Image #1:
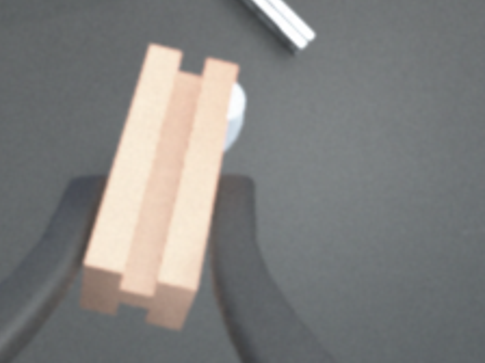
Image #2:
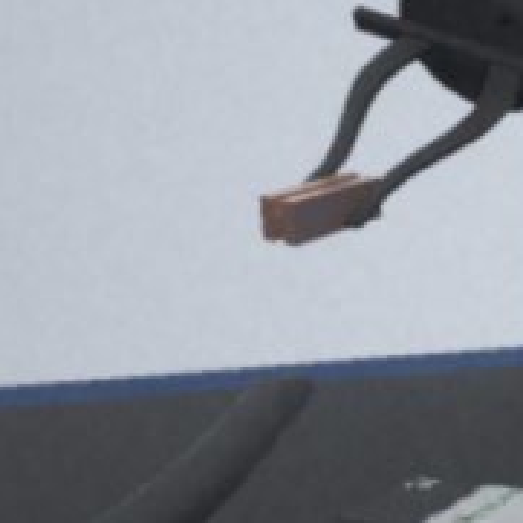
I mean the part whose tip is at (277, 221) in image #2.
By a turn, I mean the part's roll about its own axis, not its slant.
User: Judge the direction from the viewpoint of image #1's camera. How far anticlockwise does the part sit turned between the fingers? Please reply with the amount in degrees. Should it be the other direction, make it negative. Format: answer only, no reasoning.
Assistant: -13
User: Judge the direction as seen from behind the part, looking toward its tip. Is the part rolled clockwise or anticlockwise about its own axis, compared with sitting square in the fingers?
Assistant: Clockwise
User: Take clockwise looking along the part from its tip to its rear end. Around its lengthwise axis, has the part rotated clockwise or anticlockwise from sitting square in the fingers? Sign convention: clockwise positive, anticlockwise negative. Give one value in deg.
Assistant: -13
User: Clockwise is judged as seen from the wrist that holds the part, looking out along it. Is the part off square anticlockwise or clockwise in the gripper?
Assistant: Clockwise
